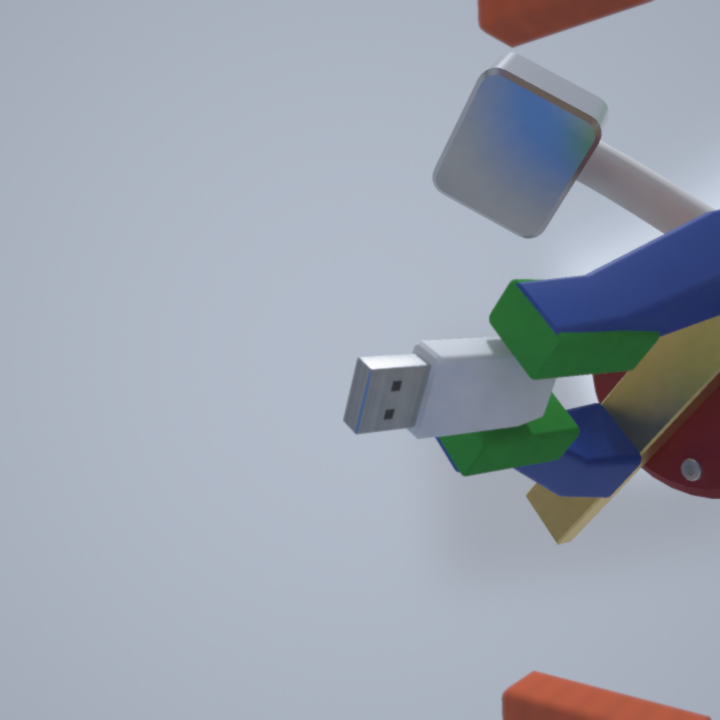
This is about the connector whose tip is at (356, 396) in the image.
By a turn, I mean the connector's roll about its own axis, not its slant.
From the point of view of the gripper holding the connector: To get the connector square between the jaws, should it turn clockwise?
No
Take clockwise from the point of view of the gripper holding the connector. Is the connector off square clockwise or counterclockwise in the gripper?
Clockwise
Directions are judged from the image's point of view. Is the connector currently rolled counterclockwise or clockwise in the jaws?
Counterclockwise
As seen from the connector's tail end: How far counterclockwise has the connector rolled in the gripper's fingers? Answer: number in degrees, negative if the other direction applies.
-18
